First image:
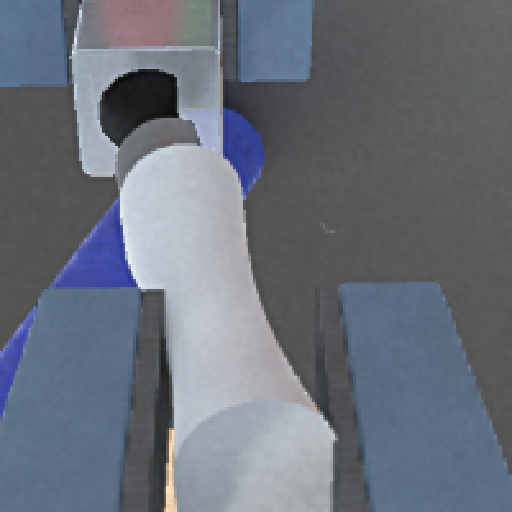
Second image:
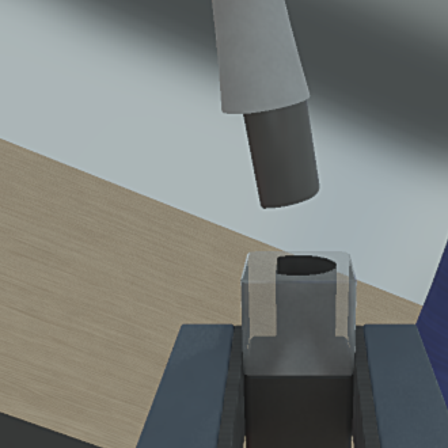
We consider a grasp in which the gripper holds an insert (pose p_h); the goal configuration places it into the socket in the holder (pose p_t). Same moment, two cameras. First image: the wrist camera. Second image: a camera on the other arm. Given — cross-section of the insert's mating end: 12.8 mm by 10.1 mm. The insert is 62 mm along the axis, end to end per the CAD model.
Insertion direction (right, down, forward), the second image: [0.00, 0.94, 0.35]
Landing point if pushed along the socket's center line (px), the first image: (170, 114)
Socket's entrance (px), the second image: (298, 264)
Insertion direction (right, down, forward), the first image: [0.01, -0.59, 0.80]

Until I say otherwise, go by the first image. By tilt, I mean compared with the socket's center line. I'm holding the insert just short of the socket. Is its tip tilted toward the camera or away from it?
Away from the camera.

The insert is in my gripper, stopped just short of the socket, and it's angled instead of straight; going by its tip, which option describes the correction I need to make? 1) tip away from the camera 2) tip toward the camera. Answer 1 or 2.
2
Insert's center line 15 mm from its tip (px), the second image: (265, 103)

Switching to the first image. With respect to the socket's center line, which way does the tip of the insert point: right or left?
Left

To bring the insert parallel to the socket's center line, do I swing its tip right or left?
Right
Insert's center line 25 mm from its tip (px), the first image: (196, 267)

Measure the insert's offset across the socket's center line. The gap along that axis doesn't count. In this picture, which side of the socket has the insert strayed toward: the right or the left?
It has strayed toward the right.

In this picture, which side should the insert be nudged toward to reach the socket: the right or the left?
It should be nudged toward the left.
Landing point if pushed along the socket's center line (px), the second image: (282, 264)
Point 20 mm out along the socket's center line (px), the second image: (298, 145)
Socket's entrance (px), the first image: (148, 114)

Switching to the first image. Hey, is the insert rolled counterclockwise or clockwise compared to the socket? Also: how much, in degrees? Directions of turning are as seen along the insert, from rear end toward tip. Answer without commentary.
Counterclockwise, 3°

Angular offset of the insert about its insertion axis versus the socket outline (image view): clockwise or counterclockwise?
counterclockwise
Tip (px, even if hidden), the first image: (167, 163)
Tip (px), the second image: (282, 196)
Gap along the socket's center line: 12 mm
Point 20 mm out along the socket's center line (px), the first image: (141, 201)

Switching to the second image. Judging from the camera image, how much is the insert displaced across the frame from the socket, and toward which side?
3 mm toward the left

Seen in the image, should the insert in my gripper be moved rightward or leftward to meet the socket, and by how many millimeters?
Rightward, 3 mm
